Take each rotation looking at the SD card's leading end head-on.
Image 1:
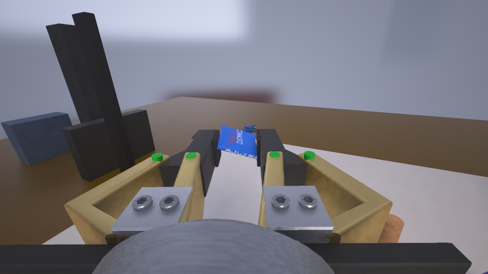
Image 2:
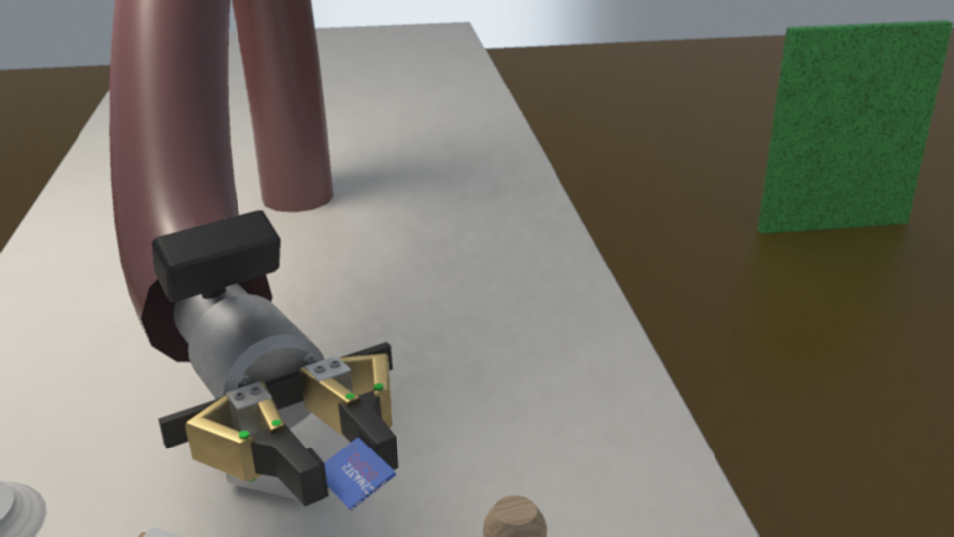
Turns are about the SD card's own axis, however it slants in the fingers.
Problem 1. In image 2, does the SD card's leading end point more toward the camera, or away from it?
Toward
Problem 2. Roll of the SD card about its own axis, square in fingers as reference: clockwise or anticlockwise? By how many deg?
18.9° anticlockwise
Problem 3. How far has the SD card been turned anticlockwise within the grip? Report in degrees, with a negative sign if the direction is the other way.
18.9
